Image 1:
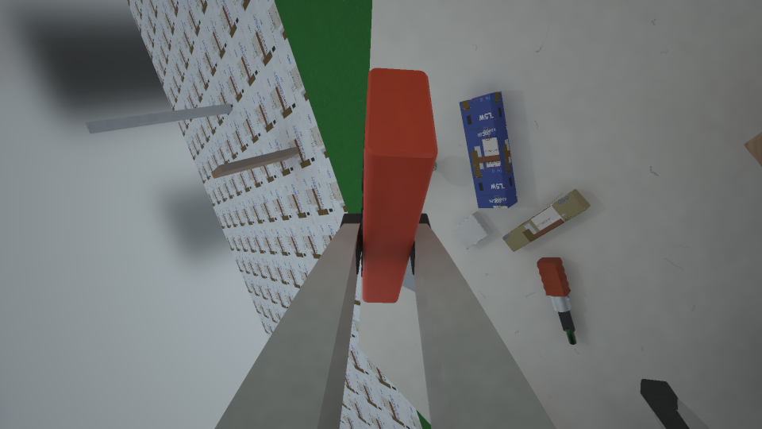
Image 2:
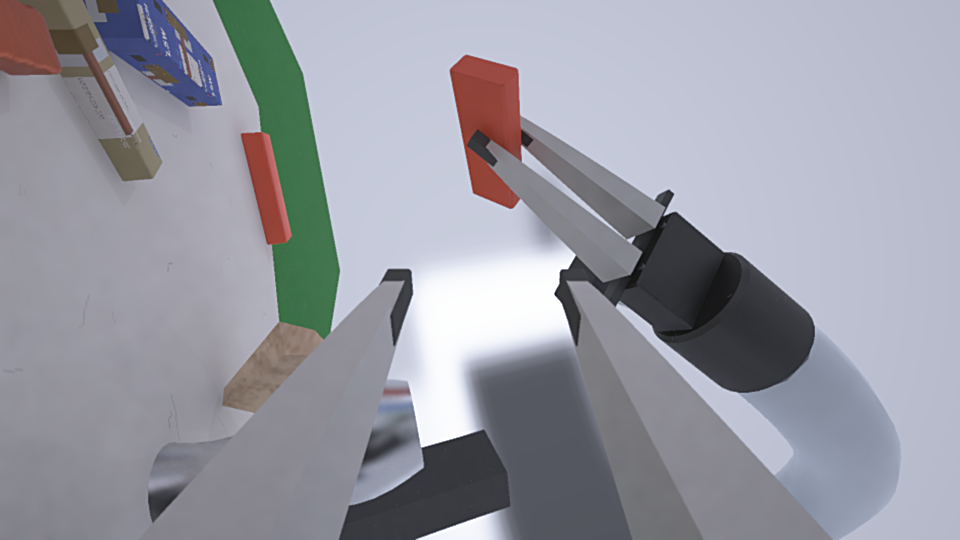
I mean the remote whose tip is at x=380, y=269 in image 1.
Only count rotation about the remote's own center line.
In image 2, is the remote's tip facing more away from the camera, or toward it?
toward
